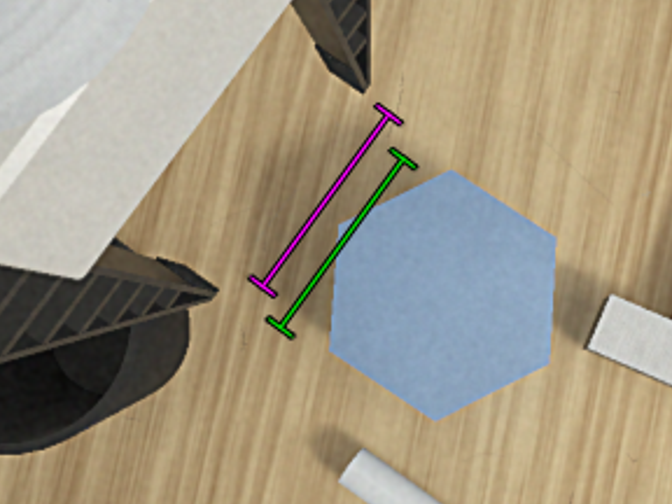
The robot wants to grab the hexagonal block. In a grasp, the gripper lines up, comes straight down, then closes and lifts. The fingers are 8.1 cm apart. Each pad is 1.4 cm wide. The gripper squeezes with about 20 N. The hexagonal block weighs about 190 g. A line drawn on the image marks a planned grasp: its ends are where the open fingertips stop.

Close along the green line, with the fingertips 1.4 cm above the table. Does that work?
No
